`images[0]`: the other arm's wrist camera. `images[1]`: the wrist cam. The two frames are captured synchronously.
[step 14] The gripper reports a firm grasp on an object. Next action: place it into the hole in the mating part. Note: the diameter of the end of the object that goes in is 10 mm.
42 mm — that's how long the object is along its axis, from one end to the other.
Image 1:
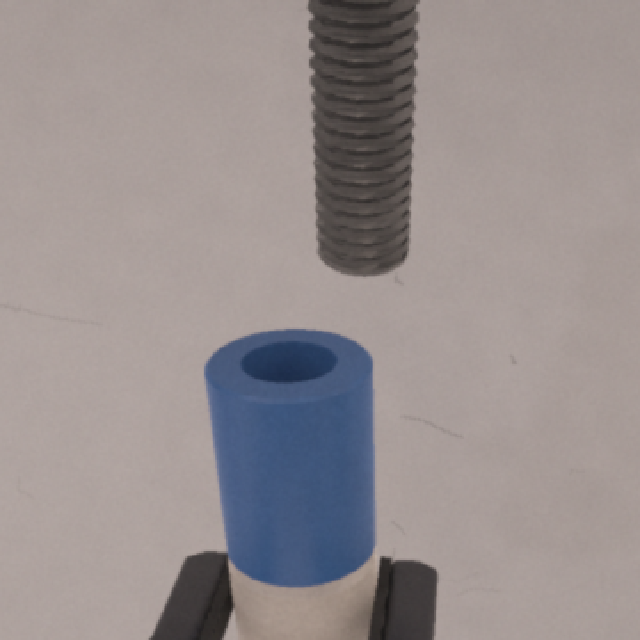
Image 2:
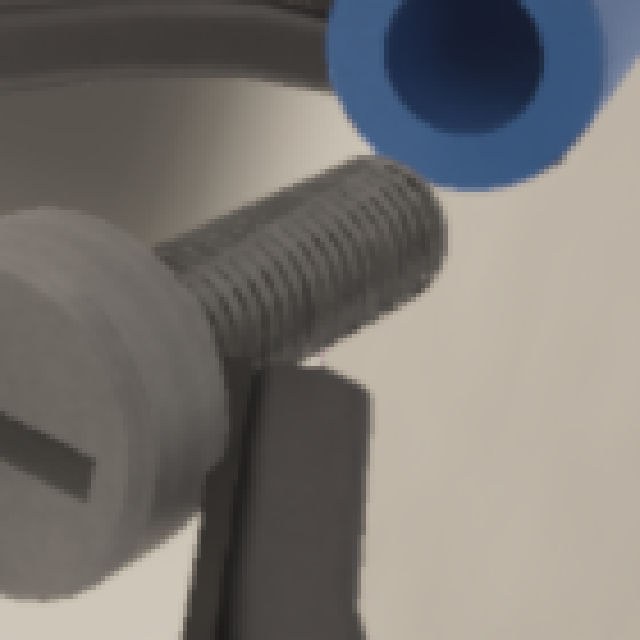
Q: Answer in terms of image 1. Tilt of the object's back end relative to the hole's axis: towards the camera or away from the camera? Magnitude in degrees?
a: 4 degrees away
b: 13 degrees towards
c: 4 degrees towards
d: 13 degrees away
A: b

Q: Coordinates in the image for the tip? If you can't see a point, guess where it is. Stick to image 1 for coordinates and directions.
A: (363, 252)

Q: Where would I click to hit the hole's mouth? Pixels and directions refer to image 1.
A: (289, 361)

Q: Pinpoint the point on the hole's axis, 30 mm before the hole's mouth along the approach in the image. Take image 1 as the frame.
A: (268, 73)

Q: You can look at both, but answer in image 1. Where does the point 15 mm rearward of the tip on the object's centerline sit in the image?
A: (363, 113)

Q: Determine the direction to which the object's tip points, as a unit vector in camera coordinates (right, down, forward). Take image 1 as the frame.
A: [-0.03, 0.67, 0.74]

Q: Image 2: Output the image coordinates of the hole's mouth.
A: (462, 56)

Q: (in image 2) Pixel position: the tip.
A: (382, 228)

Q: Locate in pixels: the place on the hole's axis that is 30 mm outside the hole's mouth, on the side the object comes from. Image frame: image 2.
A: (338, 180)

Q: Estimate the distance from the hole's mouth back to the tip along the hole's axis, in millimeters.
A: 12.4

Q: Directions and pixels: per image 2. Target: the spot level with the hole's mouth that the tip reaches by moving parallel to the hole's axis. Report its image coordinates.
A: (430, 175)

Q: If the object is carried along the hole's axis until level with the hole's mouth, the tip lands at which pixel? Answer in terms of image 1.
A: (365, 360)
